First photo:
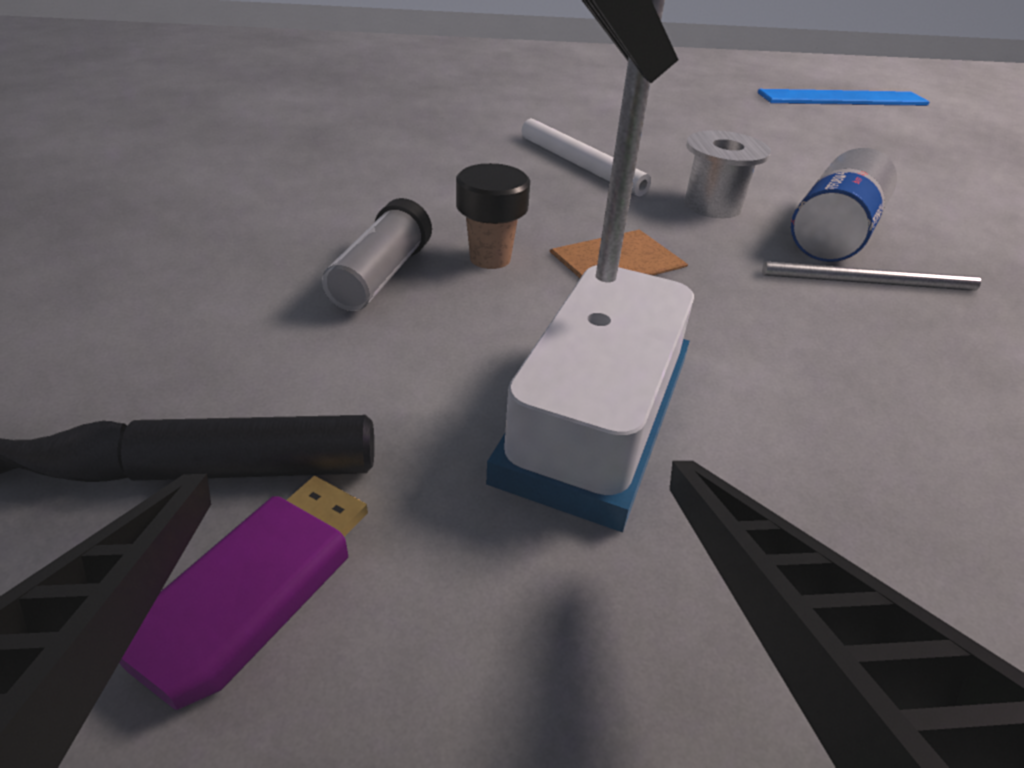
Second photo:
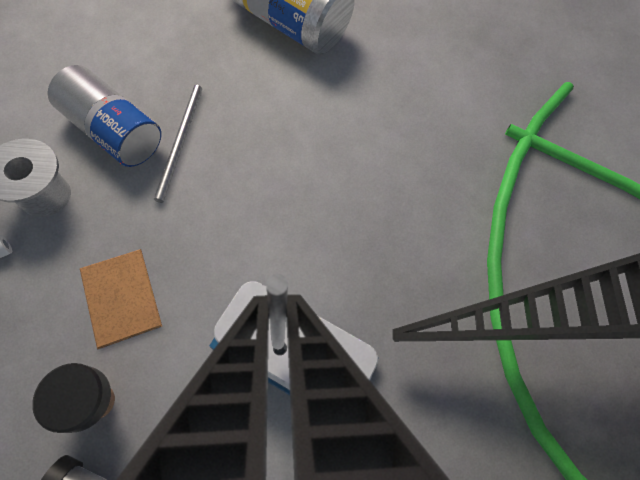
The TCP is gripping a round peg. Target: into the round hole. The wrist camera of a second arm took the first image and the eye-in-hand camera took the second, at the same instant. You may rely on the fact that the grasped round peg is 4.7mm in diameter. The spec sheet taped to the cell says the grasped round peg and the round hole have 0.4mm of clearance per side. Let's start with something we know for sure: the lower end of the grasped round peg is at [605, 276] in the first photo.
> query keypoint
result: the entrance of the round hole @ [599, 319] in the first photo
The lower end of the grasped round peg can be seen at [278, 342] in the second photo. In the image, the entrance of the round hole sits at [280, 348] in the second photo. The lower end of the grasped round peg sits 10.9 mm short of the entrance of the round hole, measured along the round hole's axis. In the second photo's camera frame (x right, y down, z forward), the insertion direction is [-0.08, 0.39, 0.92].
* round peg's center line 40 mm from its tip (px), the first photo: [636, 90]
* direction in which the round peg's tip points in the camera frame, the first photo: [-0.05, 0.77, 0.64]
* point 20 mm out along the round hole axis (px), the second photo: [280, 338]
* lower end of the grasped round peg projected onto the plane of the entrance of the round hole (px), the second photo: [278, 347]
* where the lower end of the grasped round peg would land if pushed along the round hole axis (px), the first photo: [599, 317]
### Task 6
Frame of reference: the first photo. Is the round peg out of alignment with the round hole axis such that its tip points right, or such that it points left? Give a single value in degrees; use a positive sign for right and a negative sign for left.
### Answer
0
